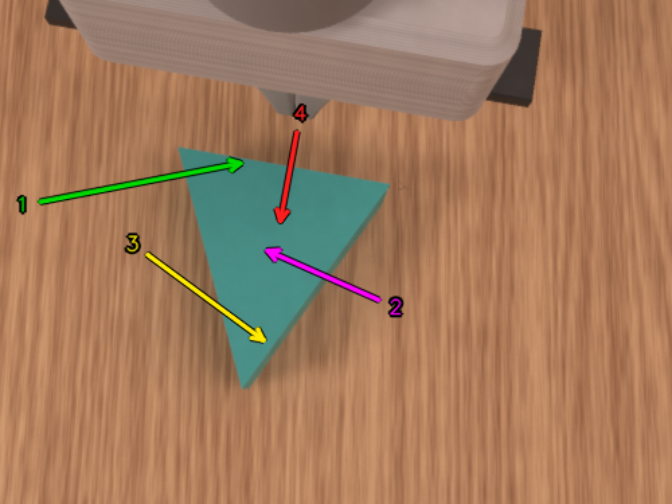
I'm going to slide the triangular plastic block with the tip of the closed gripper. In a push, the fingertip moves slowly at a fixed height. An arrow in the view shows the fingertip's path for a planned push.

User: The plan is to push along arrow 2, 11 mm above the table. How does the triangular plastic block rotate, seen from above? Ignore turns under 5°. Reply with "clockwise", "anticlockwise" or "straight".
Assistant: straight
